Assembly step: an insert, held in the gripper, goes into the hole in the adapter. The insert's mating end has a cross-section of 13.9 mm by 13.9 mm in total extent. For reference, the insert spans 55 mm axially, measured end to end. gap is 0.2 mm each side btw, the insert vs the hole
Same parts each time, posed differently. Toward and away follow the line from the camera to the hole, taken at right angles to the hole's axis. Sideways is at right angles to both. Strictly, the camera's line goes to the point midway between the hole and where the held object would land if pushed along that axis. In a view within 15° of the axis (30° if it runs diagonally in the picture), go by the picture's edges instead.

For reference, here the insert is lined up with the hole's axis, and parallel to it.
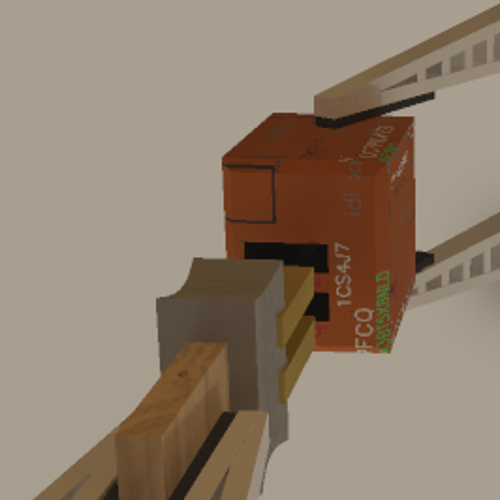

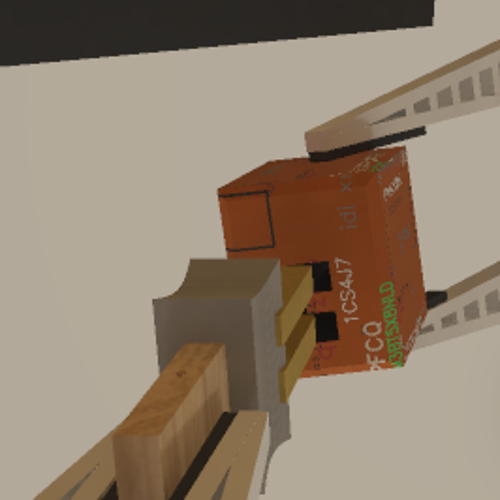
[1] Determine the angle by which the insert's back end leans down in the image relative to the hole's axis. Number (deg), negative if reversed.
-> 7.3

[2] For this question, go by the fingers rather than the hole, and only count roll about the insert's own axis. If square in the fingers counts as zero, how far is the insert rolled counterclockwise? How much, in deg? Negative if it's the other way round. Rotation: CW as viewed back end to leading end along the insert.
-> 1.5

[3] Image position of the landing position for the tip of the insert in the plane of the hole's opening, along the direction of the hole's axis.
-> (289, 286)

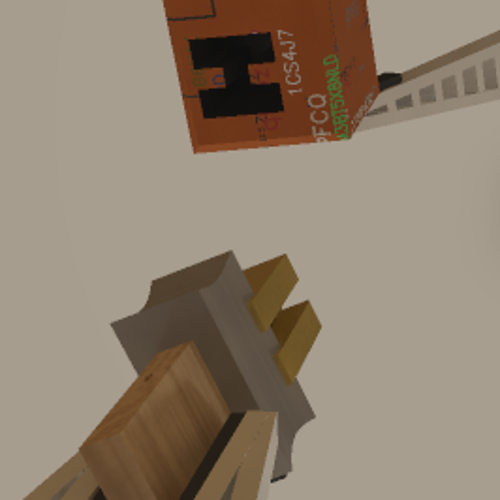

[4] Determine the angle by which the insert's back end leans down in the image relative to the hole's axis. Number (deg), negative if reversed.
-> -2.6

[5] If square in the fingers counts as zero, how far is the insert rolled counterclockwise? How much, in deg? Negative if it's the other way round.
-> 23.5

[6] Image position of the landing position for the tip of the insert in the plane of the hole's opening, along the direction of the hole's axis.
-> (296, 253)

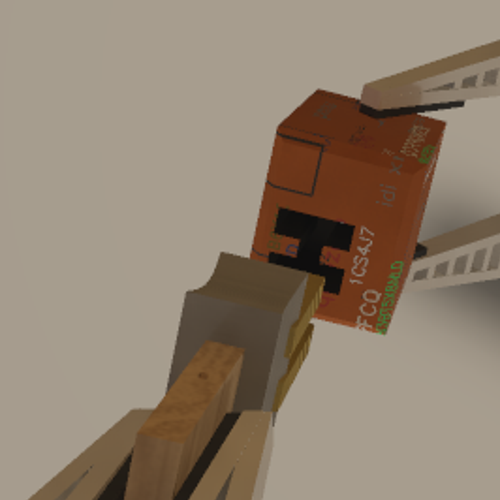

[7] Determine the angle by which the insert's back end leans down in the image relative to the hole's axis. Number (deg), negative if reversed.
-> 0.0

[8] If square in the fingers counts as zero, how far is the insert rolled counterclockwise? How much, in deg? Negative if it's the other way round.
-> -13.2

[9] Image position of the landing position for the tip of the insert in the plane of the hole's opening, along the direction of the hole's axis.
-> (310, 251)

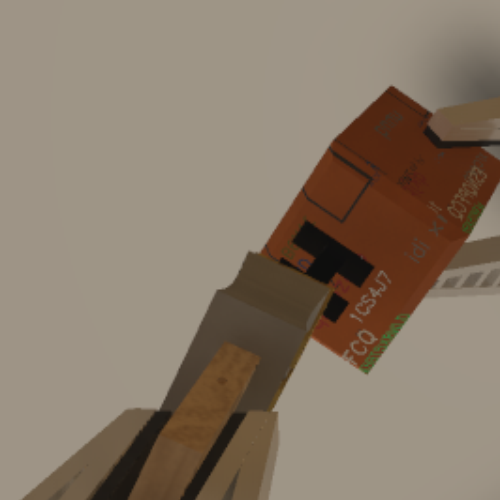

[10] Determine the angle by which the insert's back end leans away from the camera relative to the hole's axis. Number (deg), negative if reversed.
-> -9.4

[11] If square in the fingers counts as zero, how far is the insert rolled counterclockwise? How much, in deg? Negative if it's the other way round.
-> -25.8

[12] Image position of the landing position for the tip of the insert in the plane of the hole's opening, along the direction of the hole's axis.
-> (307, 271)

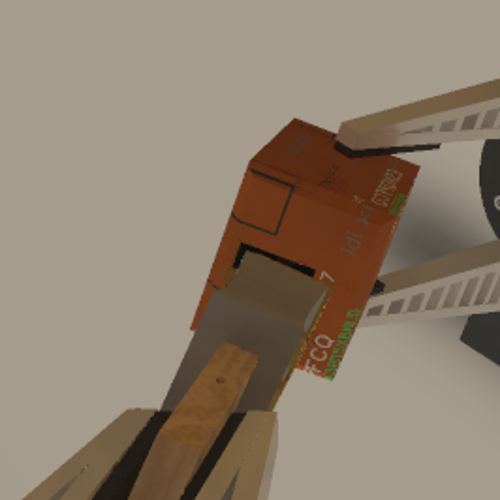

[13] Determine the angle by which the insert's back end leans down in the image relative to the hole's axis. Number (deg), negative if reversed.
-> 0.0

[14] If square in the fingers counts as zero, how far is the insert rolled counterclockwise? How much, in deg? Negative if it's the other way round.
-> -24.7

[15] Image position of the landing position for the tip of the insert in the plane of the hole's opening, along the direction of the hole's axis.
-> (307, 260)

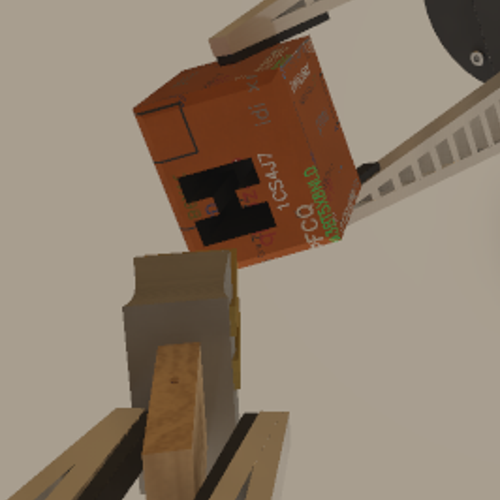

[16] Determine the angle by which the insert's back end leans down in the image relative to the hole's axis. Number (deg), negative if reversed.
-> 4.3

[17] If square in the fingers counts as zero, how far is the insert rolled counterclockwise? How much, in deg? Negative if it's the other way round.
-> -1.0

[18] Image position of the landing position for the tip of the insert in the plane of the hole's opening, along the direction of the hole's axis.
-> (236, 224)

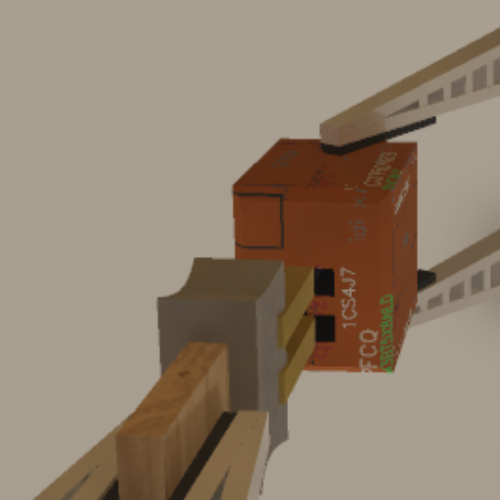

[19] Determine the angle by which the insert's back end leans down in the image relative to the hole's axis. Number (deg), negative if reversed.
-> 0.0

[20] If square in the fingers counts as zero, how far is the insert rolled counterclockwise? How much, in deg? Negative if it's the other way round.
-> -0.5

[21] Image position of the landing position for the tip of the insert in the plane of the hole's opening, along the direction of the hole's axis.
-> (296, 268)
